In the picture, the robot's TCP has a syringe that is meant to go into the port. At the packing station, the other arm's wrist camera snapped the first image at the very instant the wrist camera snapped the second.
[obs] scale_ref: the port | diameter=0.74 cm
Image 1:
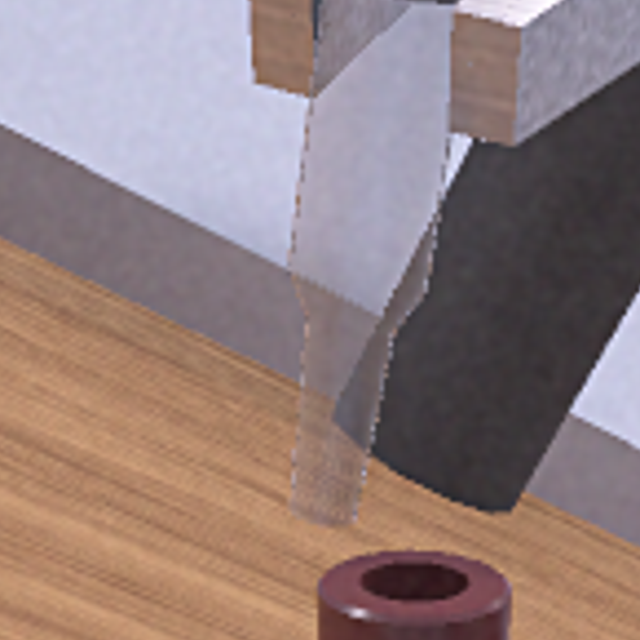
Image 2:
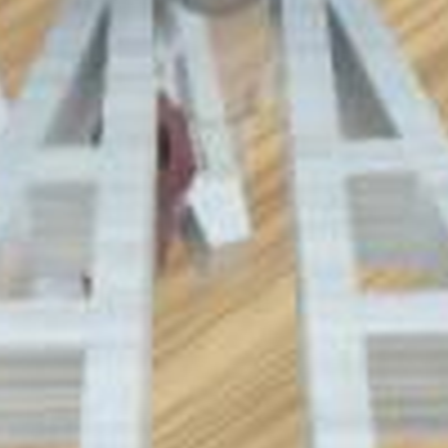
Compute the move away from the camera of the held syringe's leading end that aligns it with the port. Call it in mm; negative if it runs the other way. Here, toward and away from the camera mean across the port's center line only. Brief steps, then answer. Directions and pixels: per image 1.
Image 1: tip at [322, 513], port at [414, 581]
Image 2: tip at [221, 159], port at [131, 144]
Let g be the gap along the axis, d the offset away from image 1's camera, and s the offset to the right in image 1
s ≈ -6.3 mm
In image 1 it looks 4.6 mm out along the axis: 0.93 g + 0.36 d + 0.01 s = 4.6
In image 2 it looks 0.6 mm out along the axis: 0.43 g - 0.74 d - 0.52 s = 0.6
Solving: g = 3.0 mm, d = 5.3 mm
So: -5.3

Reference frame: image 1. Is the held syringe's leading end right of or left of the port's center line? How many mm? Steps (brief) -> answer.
Tip at [322, 513], port at [414, 581]
Gap along the axis ≈ 2.9 mm
Pushed straight in, it lands at [323, 553]
Its miss has a component of 91.5 px left
Scale that way ≈ 14.62 px/mm
Offset = 91.5 / 14.62 = 6.3 mm
So: 6.3 mm left

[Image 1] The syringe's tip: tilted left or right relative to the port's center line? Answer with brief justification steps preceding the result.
Tip at [322, 513]
30 mm back along its center line: [390, 51]
If it were straight, that would be at [319, 42]
The difference has a component of 72.2 px right
At about 16.49 px/mm, that's 72.2 / 16.49 = 4.4 mm
Its rear end leans asin(4.4 / 30) = 8° that way, so its tip points left
So: Left

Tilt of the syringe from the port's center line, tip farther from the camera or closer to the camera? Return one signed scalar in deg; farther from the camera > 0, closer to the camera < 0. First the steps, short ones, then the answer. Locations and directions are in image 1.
If it were straight, the syringe would be seen about 71° from end-on
It's seen about 68° from end-on
Its rear end leans 71 - 68 = 3° closer to the camera, so its tip points farther from the camera
So: 3
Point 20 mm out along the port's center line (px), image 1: [419, 275]
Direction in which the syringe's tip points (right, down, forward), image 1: [-0.16, 0.87, 0.47]
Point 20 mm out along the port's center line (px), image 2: [156, 41]
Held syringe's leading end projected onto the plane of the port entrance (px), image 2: [216, 172]
